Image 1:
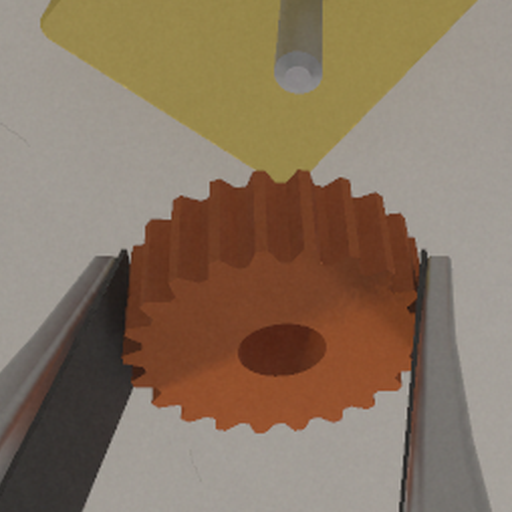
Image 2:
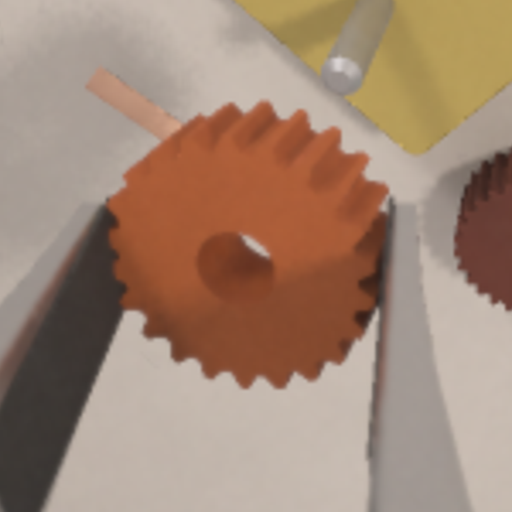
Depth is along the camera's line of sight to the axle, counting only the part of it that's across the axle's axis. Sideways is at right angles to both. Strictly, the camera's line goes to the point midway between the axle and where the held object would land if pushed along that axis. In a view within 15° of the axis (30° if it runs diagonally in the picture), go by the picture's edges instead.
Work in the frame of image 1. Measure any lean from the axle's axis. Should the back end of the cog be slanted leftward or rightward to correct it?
It should be slanted leftward.
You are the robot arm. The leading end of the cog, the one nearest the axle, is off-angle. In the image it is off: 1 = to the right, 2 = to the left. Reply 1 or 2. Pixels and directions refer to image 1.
2
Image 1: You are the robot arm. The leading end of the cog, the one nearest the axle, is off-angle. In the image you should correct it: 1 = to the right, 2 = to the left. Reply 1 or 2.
1
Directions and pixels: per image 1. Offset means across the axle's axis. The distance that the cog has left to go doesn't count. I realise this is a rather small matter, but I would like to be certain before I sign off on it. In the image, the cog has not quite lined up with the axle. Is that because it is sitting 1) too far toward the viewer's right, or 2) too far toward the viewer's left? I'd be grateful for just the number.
2
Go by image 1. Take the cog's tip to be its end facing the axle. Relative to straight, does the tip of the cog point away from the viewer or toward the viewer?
toward
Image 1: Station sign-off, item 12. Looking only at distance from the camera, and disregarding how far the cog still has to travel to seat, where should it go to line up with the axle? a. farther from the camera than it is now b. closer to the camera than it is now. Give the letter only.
b
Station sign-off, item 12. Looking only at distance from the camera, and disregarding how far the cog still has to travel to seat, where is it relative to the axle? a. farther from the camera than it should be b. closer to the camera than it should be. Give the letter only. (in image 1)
a
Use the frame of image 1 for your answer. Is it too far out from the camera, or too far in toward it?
Too far out from the camera, 2.9 mm.
